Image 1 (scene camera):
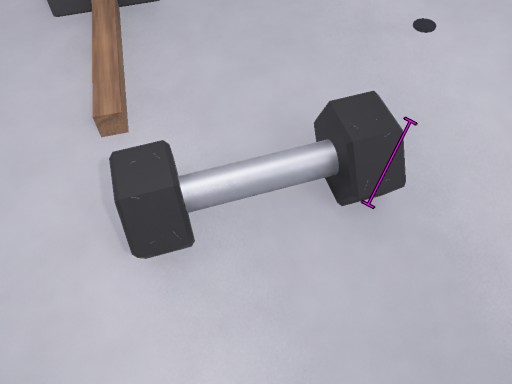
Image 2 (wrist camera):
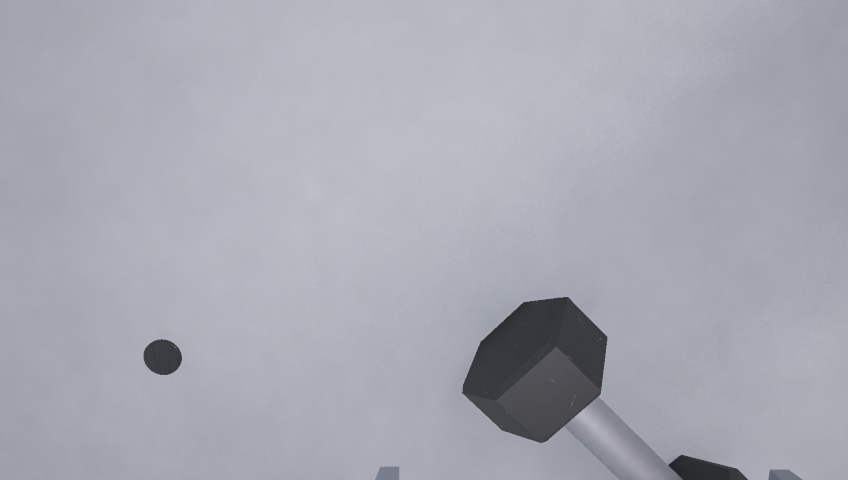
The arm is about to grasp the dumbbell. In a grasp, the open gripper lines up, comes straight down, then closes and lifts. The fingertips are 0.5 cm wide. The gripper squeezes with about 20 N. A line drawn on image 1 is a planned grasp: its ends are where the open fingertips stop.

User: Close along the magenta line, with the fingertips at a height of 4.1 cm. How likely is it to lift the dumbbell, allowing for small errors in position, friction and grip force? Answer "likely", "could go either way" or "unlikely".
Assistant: unlikely
